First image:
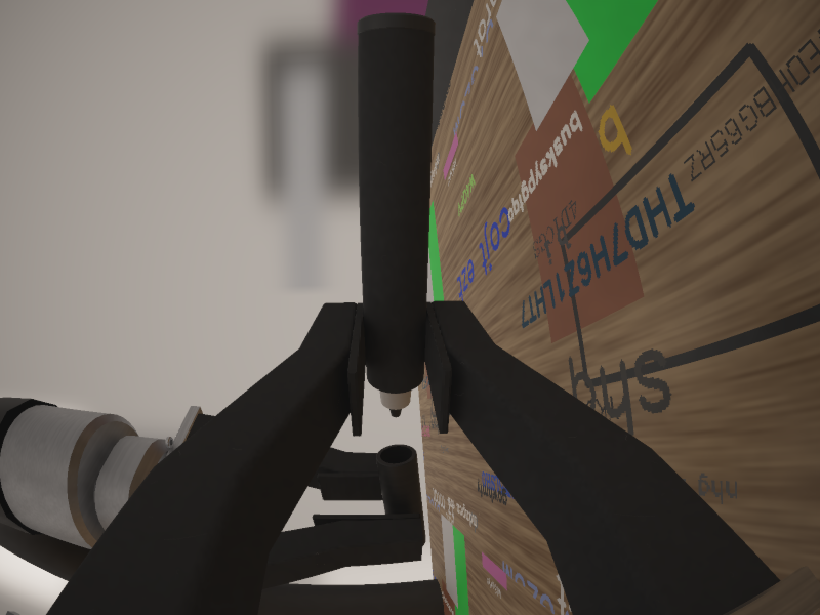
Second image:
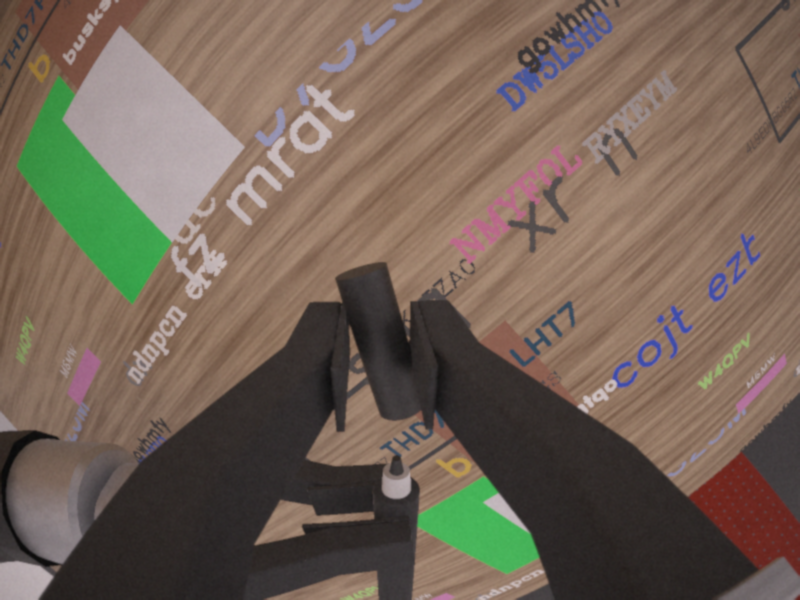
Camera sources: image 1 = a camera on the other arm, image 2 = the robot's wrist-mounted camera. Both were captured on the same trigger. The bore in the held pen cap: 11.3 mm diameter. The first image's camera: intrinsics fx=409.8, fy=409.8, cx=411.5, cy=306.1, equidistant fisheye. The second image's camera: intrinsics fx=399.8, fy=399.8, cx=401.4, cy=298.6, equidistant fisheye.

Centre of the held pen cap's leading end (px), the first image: (396, 454)
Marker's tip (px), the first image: (395, 414)
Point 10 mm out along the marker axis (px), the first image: (396, 436)
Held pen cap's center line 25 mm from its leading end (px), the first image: (403, 507)
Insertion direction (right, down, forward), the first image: [0.02, -0.88, -0.47]
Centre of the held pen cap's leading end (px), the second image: (402, 407)
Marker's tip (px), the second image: (396, 458)
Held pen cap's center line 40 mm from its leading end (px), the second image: (364, 282)
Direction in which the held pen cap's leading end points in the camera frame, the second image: [0.26, 0.93, 0.27]
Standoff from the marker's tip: 21 mm
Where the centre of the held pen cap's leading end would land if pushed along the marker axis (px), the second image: (401, 457)
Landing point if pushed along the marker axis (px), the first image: (395, 410)
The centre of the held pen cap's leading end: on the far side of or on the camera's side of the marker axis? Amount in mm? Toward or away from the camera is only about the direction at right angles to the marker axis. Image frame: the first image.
Far side, 2 mm
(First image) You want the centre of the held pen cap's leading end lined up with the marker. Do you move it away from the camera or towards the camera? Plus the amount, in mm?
Towards, 2 mm
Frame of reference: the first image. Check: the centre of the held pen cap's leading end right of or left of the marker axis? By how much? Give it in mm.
0 mm
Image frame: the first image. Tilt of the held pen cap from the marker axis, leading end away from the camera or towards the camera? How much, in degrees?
Away, 15°
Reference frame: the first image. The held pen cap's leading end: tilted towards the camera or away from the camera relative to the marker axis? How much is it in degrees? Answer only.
Away, 15°
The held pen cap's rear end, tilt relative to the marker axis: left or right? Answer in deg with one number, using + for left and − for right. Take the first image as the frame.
-5
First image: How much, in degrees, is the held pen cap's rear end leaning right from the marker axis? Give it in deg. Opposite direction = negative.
5
